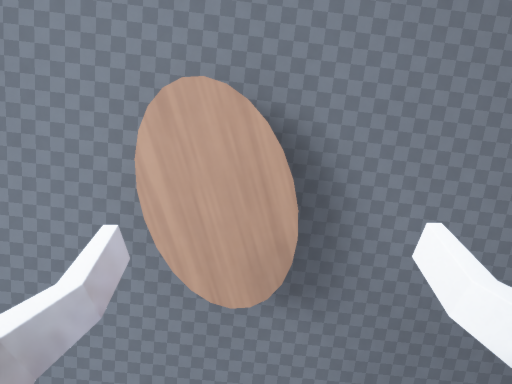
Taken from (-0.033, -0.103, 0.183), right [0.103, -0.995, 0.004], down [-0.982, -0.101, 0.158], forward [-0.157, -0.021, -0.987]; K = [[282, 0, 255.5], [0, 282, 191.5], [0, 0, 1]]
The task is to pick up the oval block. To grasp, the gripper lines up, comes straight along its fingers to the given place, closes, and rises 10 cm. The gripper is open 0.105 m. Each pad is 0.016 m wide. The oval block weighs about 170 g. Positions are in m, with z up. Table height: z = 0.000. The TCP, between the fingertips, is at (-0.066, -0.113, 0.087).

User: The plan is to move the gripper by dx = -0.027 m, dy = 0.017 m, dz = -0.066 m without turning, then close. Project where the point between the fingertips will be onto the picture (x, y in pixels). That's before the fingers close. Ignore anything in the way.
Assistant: (232, 245)

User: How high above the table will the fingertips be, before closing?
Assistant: 0.021 m

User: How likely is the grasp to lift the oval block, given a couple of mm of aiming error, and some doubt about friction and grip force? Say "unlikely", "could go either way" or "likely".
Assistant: likely

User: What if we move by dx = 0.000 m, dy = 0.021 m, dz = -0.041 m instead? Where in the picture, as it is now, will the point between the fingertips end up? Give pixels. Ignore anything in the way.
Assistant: (224, 210)

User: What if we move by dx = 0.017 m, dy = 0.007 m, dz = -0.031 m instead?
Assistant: (256, 182)

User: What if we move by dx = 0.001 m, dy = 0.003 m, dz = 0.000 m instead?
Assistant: (263, 238)

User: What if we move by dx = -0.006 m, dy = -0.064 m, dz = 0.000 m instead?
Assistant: (443, 274)

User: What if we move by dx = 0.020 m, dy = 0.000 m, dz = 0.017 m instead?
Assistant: (283, 196)

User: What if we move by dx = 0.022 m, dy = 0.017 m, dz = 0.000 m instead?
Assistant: (230, 176)

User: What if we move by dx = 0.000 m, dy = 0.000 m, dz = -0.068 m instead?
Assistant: (265, 203)

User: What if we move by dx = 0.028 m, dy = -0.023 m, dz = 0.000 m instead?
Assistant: (346, 170)
